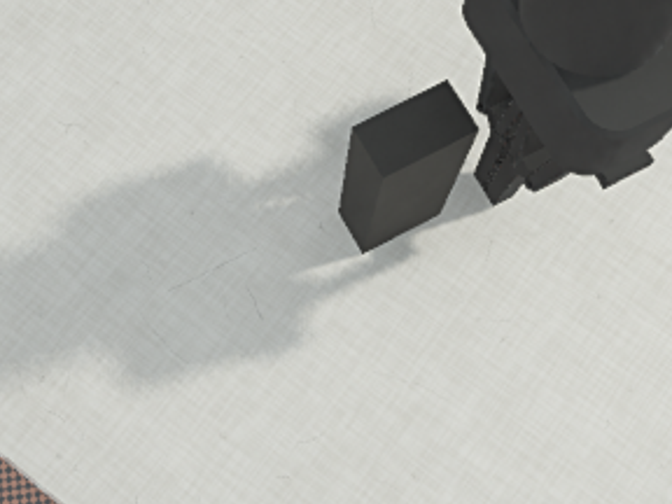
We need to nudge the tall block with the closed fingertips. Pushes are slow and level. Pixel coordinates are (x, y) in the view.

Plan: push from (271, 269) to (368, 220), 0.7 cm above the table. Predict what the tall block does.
It slides along with almost no turn.

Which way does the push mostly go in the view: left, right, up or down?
right
